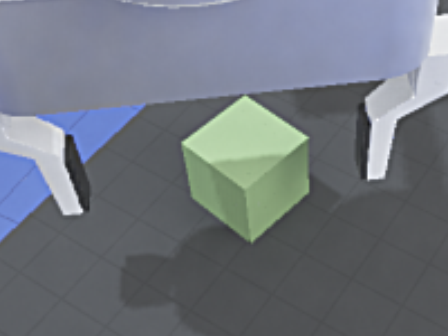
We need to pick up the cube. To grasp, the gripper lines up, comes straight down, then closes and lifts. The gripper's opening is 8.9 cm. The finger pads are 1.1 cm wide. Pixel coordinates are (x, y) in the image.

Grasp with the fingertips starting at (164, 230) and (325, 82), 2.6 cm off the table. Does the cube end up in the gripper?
Yes.
